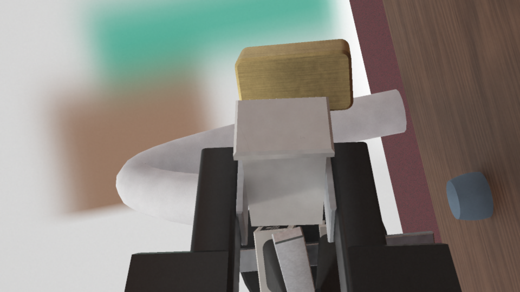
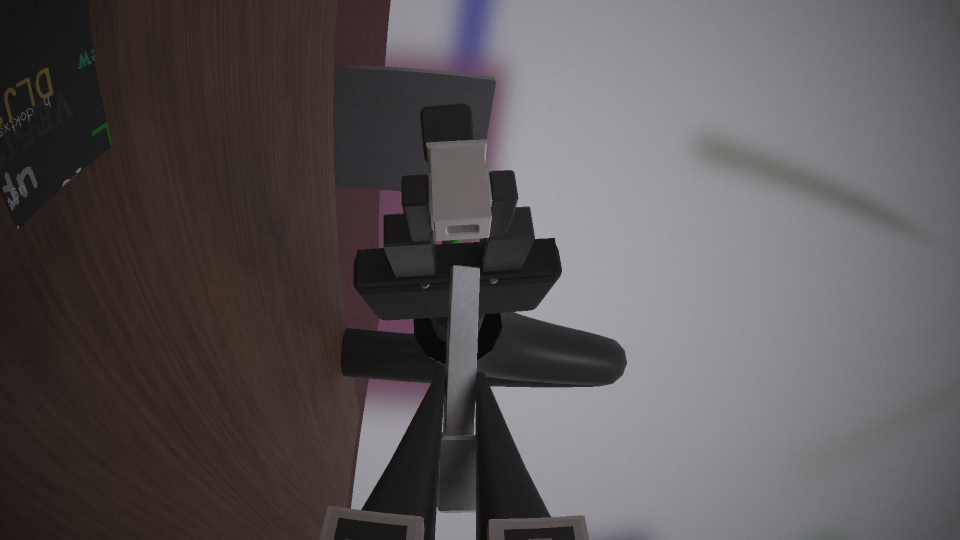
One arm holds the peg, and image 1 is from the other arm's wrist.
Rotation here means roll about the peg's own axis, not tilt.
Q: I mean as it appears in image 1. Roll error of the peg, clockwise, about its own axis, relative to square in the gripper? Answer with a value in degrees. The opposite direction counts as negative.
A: -12
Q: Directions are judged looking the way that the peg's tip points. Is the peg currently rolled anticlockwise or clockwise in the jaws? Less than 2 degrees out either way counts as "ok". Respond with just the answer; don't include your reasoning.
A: Clockwise
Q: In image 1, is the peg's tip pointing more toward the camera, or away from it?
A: Toward
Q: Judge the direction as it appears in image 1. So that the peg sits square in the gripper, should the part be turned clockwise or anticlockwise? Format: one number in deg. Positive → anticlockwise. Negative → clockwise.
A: -12
